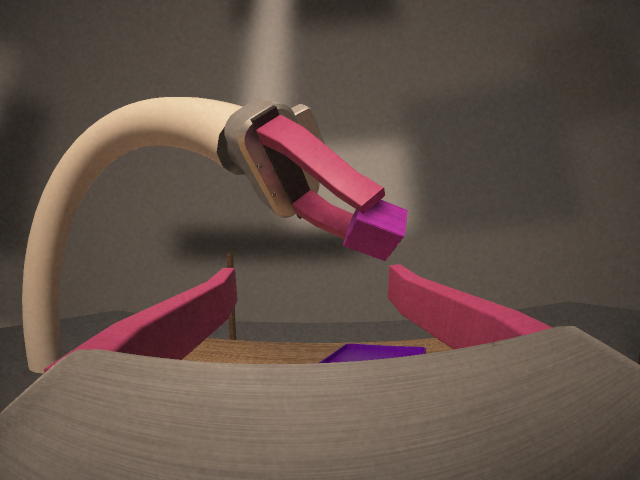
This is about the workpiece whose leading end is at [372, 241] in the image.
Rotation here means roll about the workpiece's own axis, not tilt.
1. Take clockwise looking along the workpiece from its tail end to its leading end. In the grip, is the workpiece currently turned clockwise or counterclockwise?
Counterclockwise
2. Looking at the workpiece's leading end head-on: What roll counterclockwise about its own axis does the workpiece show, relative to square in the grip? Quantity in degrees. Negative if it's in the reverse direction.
-27
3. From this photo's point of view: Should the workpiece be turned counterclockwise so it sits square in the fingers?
Yes
